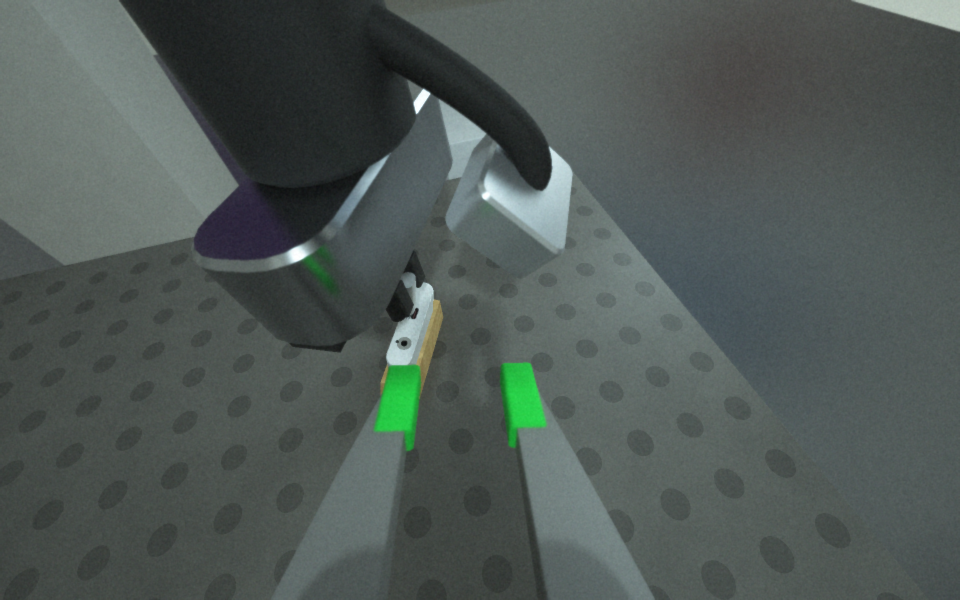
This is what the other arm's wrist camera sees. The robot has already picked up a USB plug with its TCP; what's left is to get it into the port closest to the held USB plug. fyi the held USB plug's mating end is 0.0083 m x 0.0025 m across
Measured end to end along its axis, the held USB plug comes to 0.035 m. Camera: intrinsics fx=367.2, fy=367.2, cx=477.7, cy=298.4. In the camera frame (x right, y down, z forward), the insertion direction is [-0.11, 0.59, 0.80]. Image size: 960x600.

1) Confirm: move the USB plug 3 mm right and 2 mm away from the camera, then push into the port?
No. Twist the USB plug 2 degrees counterclockwise, as seen from its tail end. Then make that move, and slide it straight in.
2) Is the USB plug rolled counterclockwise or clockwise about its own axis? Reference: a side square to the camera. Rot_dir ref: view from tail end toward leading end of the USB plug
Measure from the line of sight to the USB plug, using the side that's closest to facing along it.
clockwise
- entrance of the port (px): (414,313)
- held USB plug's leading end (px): (409,314)
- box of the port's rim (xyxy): [410, 307, 418, 319]
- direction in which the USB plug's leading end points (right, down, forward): [-0.12, 0.59, 0.80]
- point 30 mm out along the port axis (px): (412,284)
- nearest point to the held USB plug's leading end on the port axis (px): (414,311)
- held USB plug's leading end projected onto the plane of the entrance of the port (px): (409,316)
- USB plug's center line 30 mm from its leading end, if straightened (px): (406,285)
